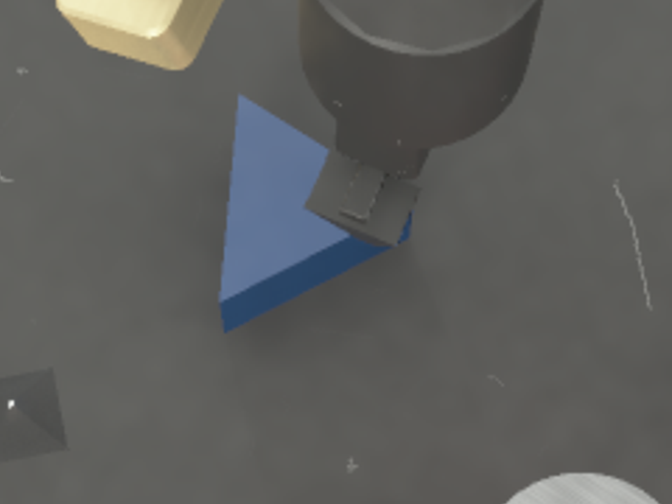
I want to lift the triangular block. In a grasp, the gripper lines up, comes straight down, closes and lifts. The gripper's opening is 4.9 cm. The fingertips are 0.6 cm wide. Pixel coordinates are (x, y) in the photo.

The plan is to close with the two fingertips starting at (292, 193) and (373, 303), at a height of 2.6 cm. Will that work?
No
